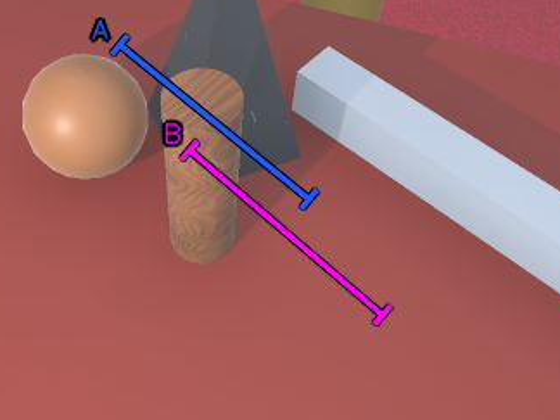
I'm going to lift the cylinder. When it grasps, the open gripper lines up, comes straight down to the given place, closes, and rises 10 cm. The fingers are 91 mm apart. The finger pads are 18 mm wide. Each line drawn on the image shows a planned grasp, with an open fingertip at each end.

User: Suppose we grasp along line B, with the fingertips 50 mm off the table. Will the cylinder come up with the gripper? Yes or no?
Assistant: No
